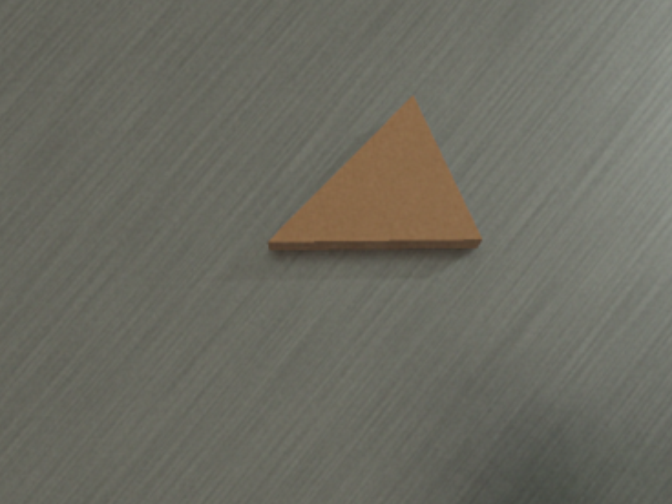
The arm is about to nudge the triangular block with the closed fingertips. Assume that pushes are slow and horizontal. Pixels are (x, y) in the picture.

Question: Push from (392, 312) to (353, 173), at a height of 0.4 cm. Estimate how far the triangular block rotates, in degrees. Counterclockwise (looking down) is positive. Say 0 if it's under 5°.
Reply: -31
